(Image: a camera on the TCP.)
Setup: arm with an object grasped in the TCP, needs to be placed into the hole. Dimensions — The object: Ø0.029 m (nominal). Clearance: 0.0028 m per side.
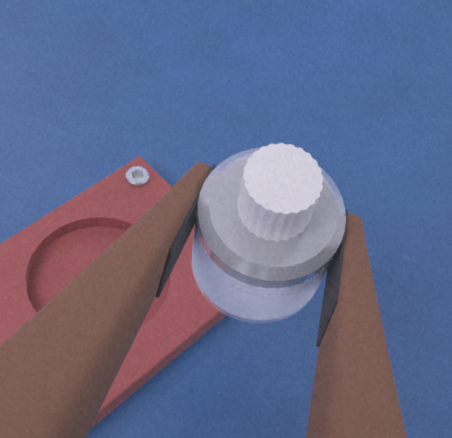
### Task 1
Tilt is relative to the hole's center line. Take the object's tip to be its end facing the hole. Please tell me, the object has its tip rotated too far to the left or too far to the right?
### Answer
Too far to the right.
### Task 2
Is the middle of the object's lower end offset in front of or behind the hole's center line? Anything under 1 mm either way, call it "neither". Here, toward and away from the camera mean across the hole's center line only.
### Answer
In front
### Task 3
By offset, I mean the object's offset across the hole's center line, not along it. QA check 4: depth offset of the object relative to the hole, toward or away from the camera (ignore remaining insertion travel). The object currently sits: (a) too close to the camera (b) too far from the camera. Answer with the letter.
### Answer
a
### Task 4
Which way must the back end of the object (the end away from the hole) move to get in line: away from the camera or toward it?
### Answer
Away from the camera
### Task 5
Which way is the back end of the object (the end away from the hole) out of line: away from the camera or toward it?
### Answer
Toward it
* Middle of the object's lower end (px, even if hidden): [257, 264]
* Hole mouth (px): [100, 276]
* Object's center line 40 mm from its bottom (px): [282, 181]
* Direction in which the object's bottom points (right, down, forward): [-0.26, 0.43, 0.87]
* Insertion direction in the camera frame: [-0.29, 0.50, 0.82]
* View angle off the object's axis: 23°
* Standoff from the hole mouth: 33 mm
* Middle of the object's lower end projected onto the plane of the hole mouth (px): [237, 322]
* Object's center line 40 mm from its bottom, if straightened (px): [291, 165]
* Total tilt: 6°
